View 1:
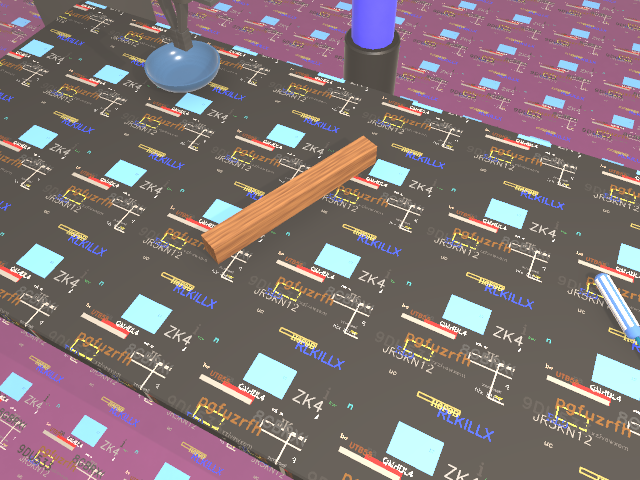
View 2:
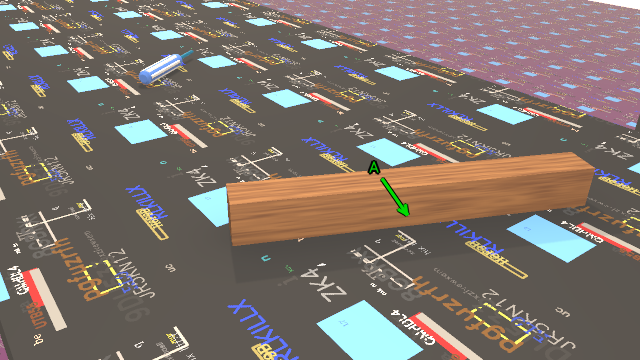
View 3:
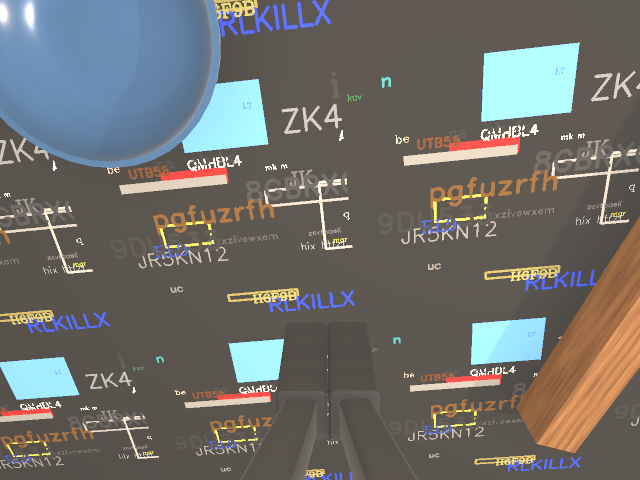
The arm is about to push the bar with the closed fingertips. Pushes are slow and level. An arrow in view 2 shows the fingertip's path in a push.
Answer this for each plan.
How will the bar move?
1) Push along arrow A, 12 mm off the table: It slides, and turns counterclockwise by about 20° (seen from above).
